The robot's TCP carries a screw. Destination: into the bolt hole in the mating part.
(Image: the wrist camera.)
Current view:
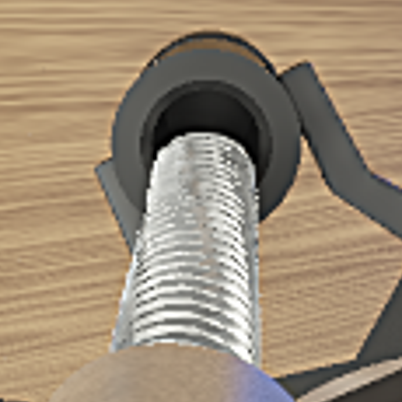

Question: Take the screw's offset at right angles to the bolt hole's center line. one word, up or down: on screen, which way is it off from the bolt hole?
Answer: down
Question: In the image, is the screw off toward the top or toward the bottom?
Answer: Bottom
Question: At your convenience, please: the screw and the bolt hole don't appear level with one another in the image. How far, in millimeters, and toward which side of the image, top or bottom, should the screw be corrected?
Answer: Toward the top, 5.5 mm
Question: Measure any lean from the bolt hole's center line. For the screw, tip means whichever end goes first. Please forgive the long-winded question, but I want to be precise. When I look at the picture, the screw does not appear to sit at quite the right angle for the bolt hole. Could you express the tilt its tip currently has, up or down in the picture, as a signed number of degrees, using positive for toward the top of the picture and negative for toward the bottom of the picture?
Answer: +13°
